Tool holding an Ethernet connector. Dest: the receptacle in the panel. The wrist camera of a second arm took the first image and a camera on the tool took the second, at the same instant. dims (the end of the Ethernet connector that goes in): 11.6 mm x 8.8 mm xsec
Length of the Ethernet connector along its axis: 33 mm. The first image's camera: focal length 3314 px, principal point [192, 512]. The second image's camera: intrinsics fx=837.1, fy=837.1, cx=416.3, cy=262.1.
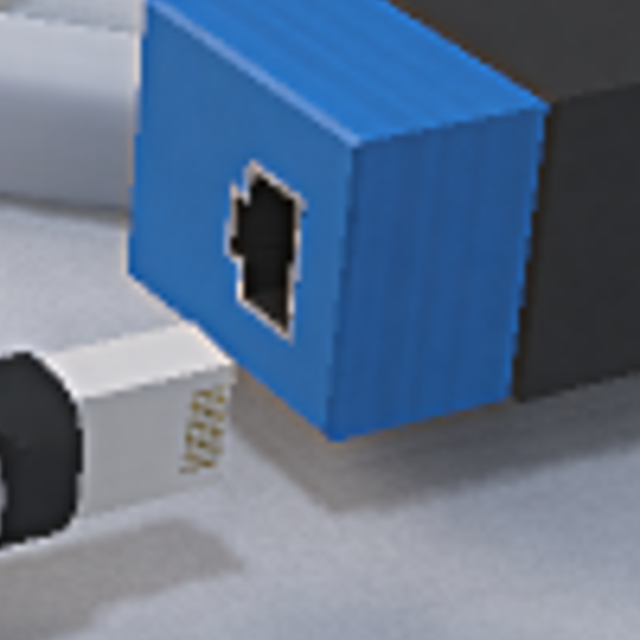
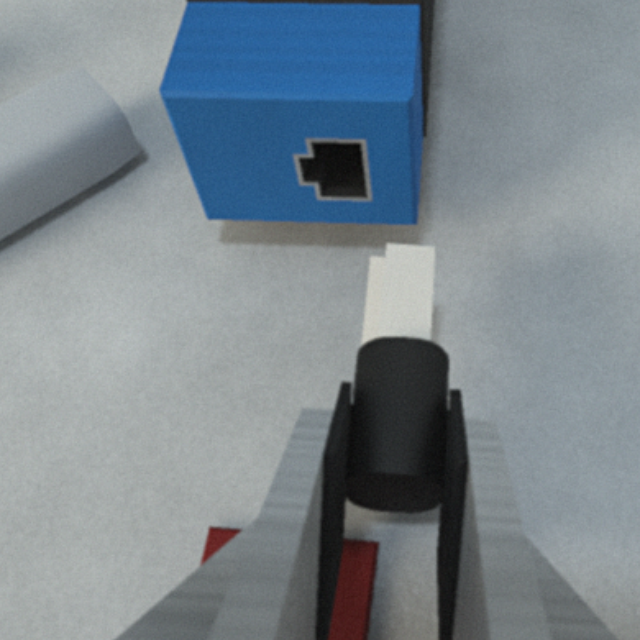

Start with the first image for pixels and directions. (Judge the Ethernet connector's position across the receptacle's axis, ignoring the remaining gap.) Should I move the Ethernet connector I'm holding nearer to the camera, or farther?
I should move it farther.
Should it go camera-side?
No.
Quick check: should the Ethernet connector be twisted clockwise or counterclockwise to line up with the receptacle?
counterclockwise
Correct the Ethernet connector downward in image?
No
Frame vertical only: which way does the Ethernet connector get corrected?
Toward the top
